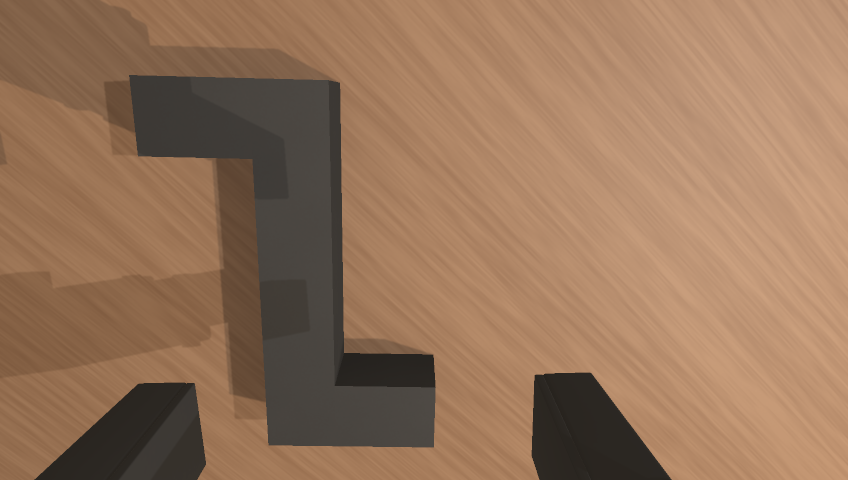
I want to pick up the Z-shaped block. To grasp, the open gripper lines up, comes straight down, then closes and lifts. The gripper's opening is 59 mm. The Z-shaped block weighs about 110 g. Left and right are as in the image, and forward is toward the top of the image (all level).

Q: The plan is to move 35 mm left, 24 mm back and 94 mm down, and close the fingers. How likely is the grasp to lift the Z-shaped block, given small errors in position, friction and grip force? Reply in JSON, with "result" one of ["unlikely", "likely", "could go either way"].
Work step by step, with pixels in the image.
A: Open fingertips: (211, 331) and (377, 327)
Their height above the table: 16 mm
Way in: clear.
The fingers overlap it by 9 mm from their tips.
Width at the pads: 24 mm
Once gripped, the pads press on it head-on.
Weight: about 110 g
Center of mass: (303, 267), 22 mm horizontally from the middle of where it's gripped
The pads can hold that.
Answer: {"result": "likely"}

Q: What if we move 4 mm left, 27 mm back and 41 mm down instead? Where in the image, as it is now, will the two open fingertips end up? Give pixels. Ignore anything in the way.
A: (255, 423) and (479, 417)

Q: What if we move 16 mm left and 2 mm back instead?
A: (114, 436) and (444, 427)

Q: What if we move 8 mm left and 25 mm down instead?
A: (208, 357) and (472, 351)

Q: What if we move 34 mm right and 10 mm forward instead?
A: (392, 374) and (729, 365)
